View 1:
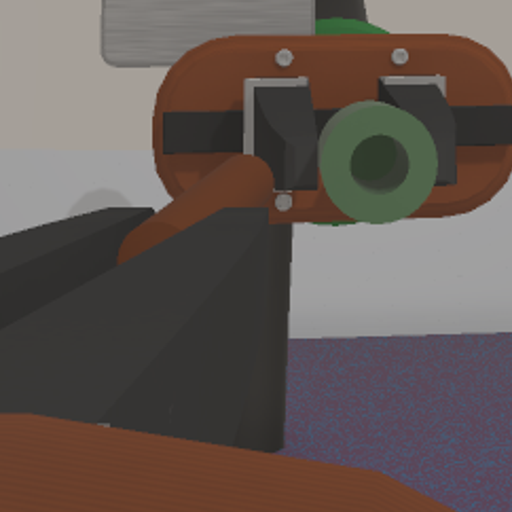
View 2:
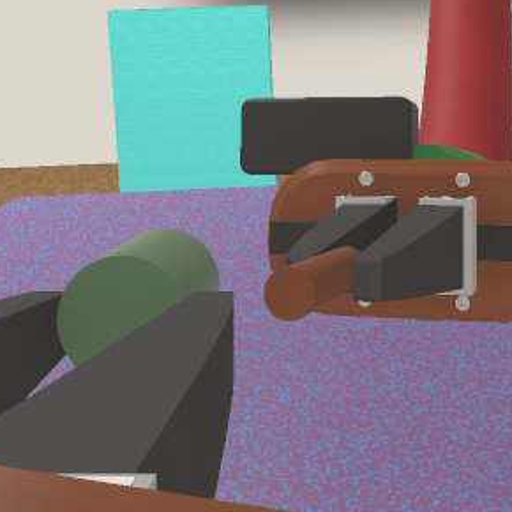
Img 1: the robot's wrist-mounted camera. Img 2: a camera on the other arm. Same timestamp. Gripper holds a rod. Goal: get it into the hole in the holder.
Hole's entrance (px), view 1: (379, 164)
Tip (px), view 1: (244, 183)
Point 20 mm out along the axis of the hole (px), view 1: (391, 177)
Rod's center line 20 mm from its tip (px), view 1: (212, 212)
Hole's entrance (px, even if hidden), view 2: (164, 283)
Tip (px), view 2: (288, 294)
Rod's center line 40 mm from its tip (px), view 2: (342, 269)
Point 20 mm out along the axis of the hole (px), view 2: (190, 260)
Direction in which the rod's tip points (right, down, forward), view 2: [-0.19, -0.10, -0.98]
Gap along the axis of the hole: 0.1 cm
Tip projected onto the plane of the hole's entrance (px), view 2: (288, 295)
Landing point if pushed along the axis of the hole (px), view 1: (245, 182)
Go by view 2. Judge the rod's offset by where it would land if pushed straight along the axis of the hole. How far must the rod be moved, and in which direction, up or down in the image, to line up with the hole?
2 mm up
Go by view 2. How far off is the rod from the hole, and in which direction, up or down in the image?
2 mm down
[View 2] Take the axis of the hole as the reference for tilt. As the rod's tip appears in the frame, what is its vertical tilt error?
Tip tilted up
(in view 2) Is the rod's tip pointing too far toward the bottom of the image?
No
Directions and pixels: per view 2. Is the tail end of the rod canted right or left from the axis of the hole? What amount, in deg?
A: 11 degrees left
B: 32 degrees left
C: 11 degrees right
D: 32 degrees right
C
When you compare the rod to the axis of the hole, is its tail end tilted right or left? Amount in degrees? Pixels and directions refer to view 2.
Right, 11 degrees
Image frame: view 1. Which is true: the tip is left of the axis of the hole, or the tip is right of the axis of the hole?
Left
